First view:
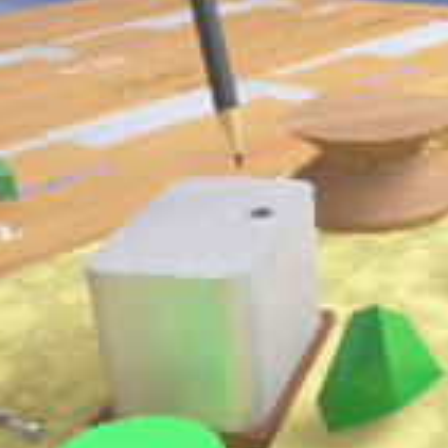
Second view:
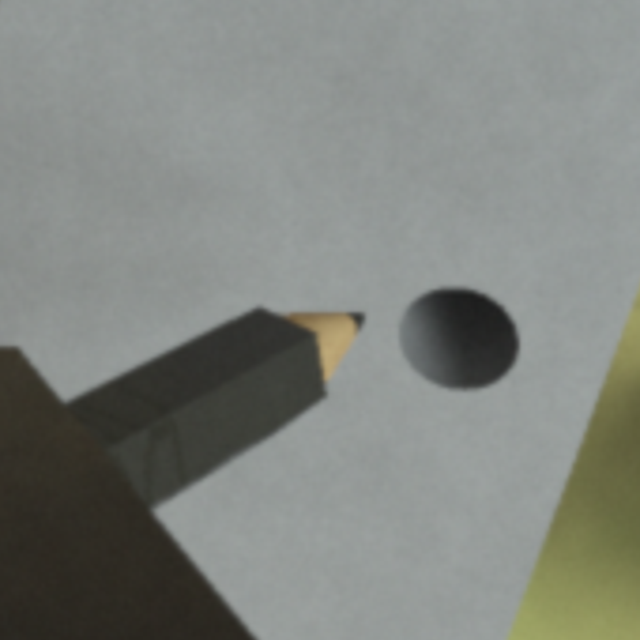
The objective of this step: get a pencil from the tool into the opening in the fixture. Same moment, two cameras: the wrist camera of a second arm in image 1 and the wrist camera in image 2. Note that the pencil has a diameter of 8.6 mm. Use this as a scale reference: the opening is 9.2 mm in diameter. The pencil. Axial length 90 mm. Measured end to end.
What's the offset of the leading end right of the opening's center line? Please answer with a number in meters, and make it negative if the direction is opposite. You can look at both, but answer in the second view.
-0.007

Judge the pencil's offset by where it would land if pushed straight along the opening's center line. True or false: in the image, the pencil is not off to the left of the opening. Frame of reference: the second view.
False

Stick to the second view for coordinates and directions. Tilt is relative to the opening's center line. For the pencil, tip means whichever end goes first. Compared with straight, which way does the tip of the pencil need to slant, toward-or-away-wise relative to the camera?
Toward the camera

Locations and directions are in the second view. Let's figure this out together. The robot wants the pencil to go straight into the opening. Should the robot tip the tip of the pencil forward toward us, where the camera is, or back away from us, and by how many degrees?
Forward toward us, 13 degrees.

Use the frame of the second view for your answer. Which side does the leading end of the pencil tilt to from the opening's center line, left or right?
Right

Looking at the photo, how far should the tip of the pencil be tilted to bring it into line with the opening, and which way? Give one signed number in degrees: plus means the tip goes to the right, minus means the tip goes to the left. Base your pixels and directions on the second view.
-13°

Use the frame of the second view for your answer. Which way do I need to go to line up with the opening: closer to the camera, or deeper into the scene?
Deeper into the scene.

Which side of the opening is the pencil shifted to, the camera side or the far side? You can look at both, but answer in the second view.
The camera side, 6 mm.

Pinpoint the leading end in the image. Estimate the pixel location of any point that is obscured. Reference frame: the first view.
(241, 168)

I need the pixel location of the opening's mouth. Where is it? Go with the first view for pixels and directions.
(259, 213)

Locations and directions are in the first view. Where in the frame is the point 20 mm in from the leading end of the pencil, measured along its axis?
(226, 104)

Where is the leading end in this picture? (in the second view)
(360, 317)

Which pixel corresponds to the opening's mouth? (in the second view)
(458, 339)

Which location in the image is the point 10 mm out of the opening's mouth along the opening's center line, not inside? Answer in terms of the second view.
(439, 403)

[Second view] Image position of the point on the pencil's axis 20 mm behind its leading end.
(259, 374)

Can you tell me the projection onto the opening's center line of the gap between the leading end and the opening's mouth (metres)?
0.012

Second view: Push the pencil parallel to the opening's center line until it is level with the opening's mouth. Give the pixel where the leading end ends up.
(388, 242)

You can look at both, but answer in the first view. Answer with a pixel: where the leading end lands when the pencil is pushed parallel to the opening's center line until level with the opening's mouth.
(244, 205)

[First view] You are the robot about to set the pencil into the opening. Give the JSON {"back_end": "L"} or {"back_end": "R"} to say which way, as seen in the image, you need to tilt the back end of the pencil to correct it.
{"back_end": "R"}
